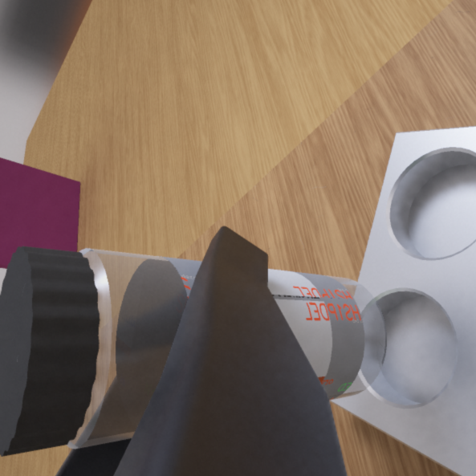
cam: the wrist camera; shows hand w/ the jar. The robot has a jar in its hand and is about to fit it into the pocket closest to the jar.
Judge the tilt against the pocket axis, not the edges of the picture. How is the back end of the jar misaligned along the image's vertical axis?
Tilted down

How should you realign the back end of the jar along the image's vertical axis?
Tilt it up

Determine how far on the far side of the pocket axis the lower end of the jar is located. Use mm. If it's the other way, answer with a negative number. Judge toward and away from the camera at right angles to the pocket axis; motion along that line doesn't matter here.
5.3

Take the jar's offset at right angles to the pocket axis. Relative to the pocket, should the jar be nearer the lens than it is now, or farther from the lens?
Nearer

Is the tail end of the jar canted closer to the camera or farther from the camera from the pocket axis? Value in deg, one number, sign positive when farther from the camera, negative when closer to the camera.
1

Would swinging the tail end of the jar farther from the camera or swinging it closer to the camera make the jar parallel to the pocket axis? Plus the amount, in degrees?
1° closer
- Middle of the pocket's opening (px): (399, 346)
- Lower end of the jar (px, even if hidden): (340, 335)
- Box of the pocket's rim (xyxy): [354, 290, 454, 405]
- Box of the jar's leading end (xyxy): [303, 282, 385, 390]
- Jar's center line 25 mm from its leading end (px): (296, 336)
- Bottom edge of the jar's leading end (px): (338, 389)
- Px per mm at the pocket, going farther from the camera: 1.9
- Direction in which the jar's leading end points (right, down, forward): [0.73, 0.11, 0.67]
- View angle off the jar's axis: 40°

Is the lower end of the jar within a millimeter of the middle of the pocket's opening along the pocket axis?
No
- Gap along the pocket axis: 36.9 mm
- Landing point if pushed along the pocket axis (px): (389, 341)
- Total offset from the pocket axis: 5.6 mm
